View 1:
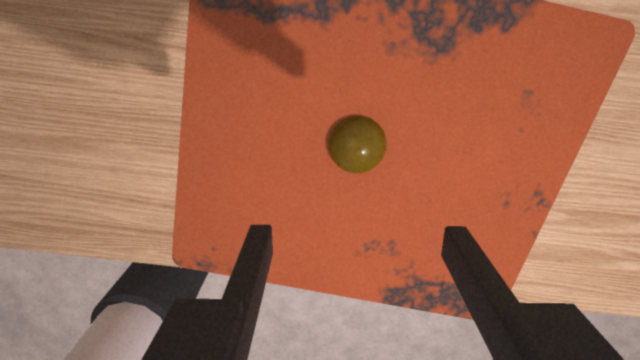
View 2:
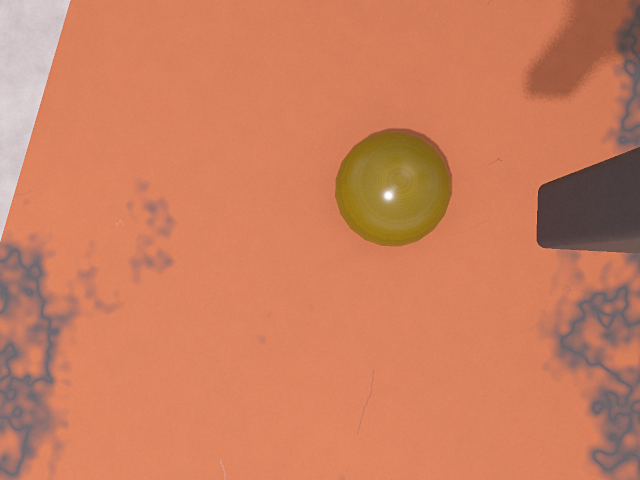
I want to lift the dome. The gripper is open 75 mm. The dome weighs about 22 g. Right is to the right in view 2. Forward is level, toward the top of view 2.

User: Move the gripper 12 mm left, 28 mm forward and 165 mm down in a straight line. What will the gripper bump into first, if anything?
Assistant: The dome
